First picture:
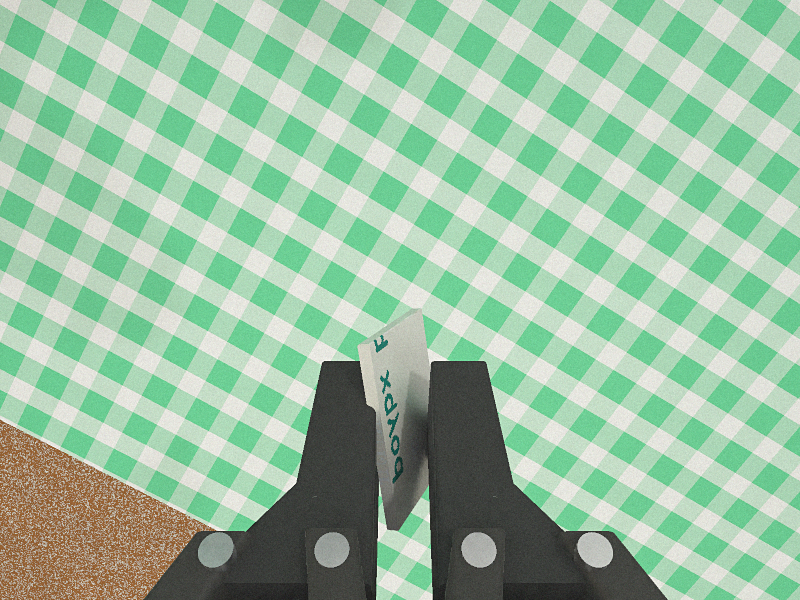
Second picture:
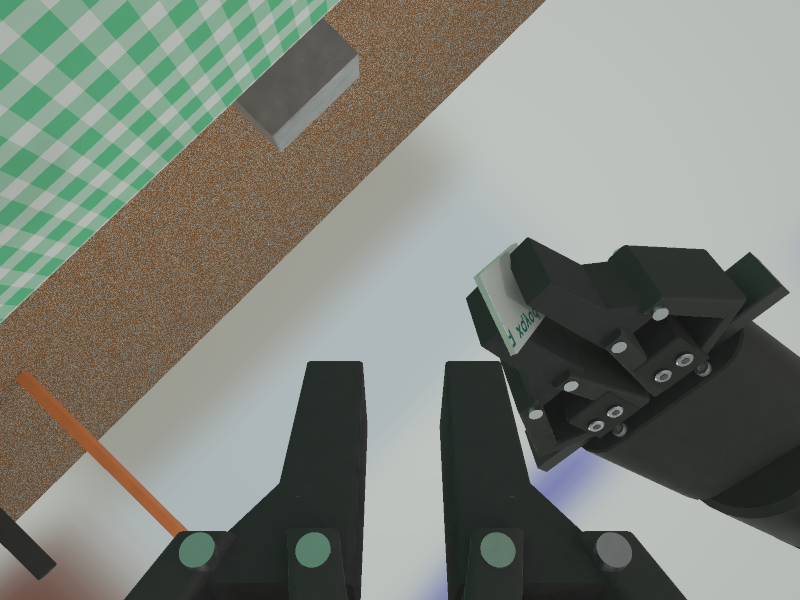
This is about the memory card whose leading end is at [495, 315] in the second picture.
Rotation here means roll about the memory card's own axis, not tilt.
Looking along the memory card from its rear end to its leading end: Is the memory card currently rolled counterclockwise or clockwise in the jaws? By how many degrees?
22 deg counterclockwise
